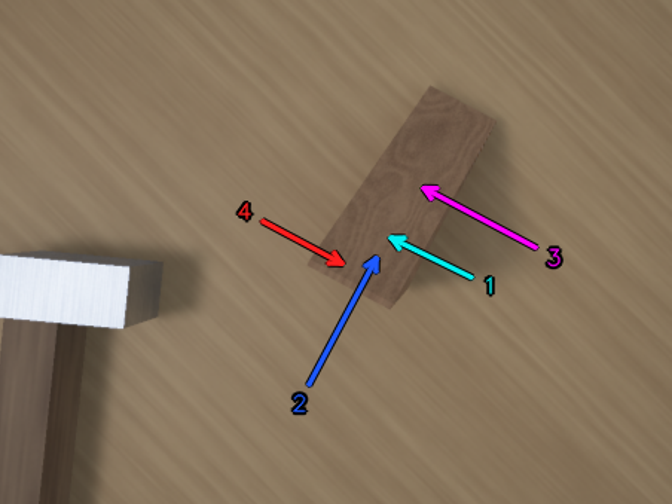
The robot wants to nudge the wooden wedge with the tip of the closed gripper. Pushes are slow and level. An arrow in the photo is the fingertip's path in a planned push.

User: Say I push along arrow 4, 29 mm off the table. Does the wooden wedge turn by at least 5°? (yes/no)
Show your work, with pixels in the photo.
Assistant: The push goes from (262, 221) to (341, 263).
In the photo, it goes mostly right.
The center of mass is at (400, 212). Projected to the push's height, it's at (394, 212).
The push's line passes below the center of mass.
Pushing right, below the center of mass, turns it counterclockwise.
Answer: yes
